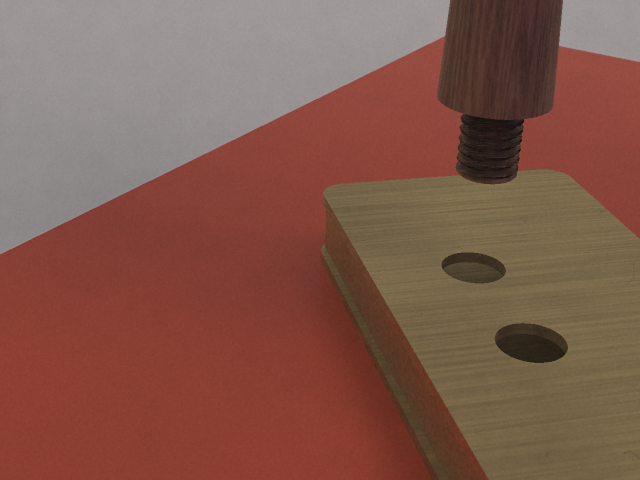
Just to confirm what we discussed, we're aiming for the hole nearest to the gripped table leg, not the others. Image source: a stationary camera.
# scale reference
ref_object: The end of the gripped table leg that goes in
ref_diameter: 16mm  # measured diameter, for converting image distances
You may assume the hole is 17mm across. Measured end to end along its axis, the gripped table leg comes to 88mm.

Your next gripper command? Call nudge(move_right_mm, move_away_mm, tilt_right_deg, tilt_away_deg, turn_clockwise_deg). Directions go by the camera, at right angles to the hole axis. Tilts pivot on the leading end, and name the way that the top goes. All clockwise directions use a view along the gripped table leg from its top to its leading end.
nudge(-0.4, -0.2, 0, 0, 0)
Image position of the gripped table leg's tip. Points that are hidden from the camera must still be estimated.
(486, 172)
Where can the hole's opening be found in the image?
(473, 267)
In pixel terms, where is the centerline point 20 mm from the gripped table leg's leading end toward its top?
(495, 97)
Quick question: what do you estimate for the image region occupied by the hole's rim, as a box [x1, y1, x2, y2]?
[441, 252, 505, 283]
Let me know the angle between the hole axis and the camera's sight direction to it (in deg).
62
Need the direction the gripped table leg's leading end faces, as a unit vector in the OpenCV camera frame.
[-0.03, 0.89, 0.46]
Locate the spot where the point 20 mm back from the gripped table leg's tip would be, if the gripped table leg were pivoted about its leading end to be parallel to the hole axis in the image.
(495, 97)
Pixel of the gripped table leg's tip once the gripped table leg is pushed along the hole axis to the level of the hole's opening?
(475, 267)
